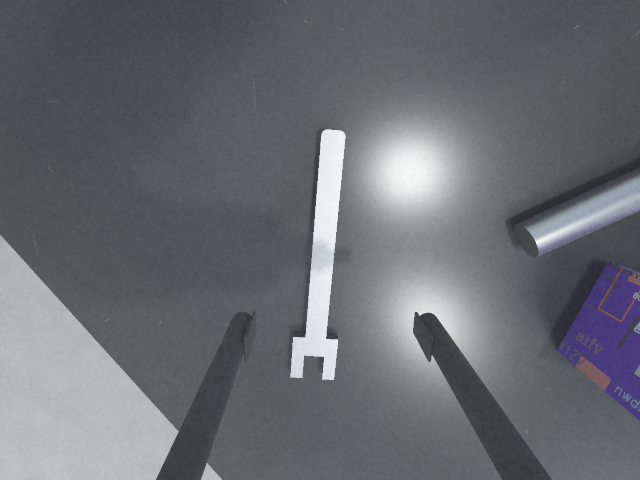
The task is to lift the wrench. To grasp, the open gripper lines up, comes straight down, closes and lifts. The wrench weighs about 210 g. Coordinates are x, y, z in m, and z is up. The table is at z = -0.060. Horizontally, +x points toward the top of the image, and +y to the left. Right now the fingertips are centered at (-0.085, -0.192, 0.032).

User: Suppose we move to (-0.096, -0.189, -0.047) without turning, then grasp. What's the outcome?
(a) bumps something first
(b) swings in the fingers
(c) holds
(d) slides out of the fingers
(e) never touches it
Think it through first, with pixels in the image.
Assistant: Open fingertips: (272, 277) and (376, 278)
Their height above the table: 0.013 m
Way in: clear.
Between the pads: nothing. They close 0.004 m short of it.
Answer: e

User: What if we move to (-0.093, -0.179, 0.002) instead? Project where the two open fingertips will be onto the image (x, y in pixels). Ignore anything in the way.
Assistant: (242, 306) and (374, 307)

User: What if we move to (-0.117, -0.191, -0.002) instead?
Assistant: (266, 341) and (391, 341)
